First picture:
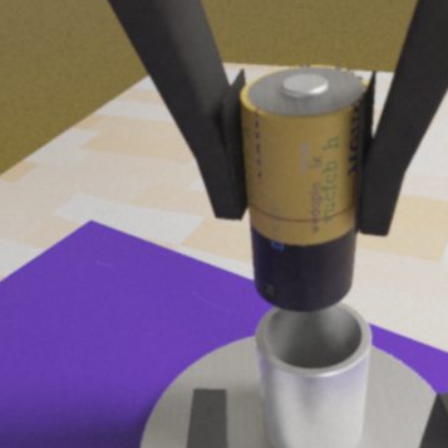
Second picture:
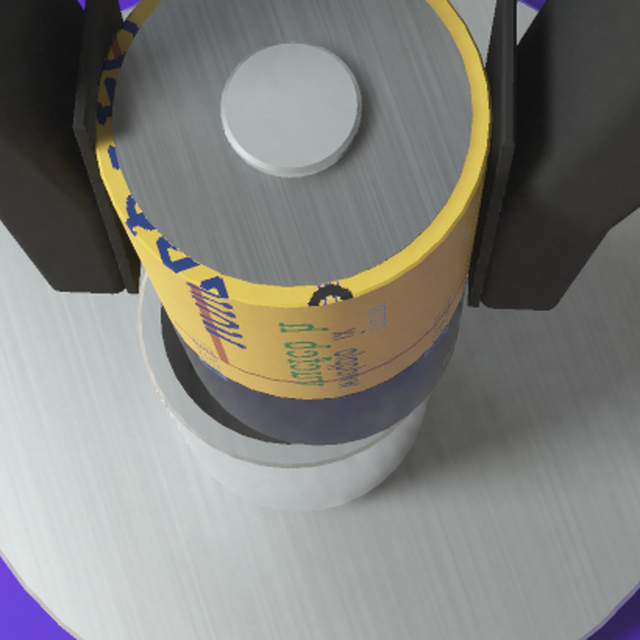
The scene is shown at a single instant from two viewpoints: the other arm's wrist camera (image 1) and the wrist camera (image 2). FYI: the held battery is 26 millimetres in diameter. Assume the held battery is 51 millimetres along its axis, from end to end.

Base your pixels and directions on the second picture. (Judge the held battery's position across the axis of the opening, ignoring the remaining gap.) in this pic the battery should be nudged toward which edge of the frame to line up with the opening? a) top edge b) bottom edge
a

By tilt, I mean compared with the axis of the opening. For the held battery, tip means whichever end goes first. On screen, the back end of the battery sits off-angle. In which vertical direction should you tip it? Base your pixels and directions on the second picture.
Down

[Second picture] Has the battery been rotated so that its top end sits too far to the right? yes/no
no

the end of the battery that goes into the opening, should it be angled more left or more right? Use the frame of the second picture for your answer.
left

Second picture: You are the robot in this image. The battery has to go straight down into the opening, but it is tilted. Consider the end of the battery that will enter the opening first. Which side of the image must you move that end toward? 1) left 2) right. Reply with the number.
1

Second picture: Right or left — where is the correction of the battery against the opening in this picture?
Left

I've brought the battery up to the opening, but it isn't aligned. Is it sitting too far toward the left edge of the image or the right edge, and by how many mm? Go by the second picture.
The right edge, 3.1 mm

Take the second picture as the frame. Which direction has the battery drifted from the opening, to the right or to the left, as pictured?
It has drifted to the right.
